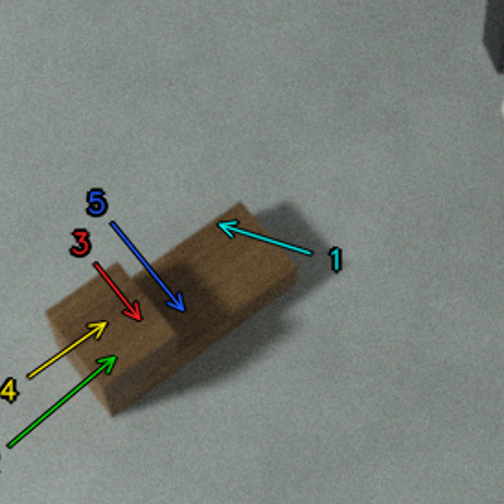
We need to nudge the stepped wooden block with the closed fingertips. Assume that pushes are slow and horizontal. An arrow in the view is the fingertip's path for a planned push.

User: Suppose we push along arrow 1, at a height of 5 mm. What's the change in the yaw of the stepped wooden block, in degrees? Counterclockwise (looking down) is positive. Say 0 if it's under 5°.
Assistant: 24
